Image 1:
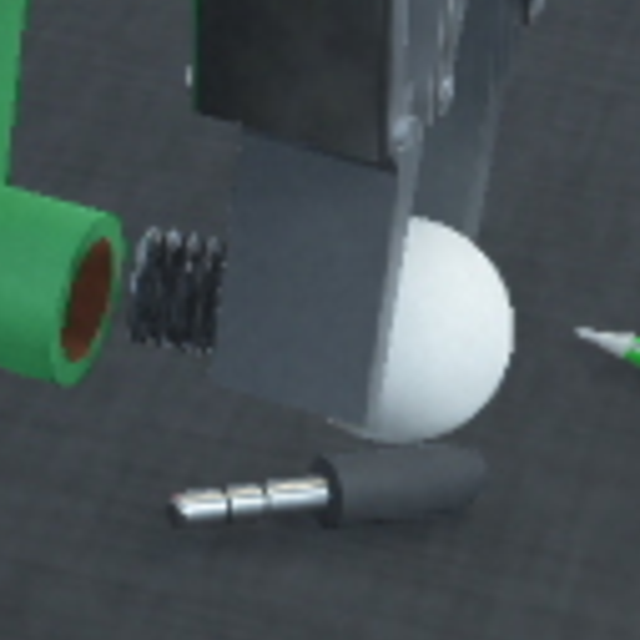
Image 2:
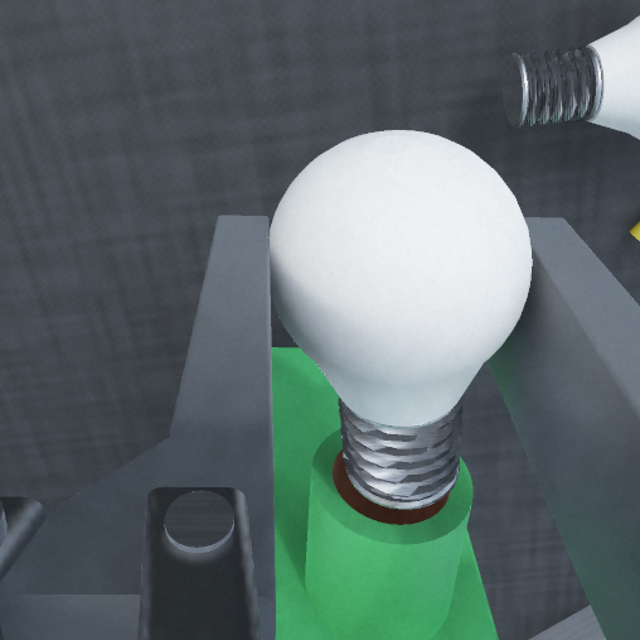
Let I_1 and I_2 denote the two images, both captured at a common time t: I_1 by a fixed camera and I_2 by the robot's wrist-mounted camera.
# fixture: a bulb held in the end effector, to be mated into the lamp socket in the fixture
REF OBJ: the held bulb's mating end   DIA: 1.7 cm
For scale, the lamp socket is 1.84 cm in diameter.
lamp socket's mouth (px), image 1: (87,300)
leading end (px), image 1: (141,284)
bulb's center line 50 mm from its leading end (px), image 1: (495,346)
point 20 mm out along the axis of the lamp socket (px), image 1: (219,337)
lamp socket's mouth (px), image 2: (390,476)
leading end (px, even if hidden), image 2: (401,464)
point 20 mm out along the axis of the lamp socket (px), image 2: (403,377)
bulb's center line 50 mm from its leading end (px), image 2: (391,159)
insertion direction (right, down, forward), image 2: [-0.01, 0.87, 0.50]
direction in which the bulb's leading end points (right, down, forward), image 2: [0.12, 0.84, 0.53]
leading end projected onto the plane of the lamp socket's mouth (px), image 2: (396,500)
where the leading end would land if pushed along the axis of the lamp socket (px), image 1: (90,270)
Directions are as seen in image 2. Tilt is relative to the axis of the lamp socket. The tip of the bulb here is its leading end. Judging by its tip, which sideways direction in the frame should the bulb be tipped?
Left
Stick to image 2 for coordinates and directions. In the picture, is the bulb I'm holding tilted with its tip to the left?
No
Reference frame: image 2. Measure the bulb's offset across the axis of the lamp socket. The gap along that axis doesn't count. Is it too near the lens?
Yes
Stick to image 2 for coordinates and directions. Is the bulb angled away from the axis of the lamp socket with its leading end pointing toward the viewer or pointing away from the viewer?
away
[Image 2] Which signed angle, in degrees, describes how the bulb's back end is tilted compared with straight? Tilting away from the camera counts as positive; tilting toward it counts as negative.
-4°
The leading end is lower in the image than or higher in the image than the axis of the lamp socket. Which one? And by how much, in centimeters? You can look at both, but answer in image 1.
higher, 0.4 cm
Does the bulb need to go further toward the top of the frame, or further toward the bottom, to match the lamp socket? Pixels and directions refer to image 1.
Further toward the bottom
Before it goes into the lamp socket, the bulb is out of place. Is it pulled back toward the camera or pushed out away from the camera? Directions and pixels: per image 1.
Pulled back
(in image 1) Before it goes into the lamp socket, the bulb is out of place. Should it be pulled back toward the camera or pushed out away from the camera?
Pushed out
